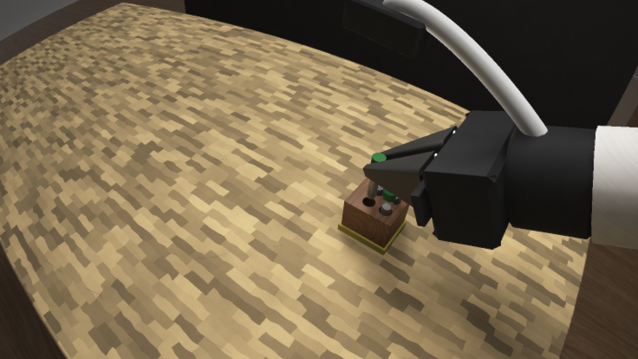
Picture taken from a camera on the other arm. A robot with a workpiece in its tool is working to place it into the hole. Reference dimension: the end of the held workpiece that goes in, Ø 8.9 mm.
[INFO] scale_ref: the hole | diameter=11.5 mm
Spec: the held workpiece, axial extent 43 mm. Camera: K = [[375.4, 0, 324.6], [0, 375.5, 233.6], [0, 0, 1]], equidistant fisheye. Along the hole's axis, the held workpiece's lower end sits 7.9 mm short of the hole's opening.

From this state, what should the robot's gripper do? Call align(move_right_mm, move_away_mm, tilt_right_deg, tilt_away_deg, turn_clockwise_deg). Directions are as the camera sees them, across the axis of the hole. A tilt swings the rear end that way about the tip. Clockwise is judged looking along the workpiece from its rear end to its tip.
align(-0.8, 0.3, 0, 0, 0)

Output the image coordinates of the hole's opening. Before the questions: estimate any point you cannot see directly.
(369, 201)

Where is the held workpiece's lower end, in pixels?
(371, 195)

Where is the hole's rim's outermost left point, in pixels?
(362, 200)

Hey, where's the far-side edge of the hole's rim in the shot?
(370, 197)

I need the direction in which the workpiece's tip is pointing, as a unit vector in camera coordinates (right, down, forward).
[-0.05, 0.61, 0.79]

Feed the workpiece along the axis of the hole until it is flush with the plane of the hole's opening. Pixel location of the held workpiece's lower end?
(370, 202)

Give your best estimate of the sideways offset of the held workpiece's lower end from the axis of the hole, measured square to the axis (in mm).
0.9 mm
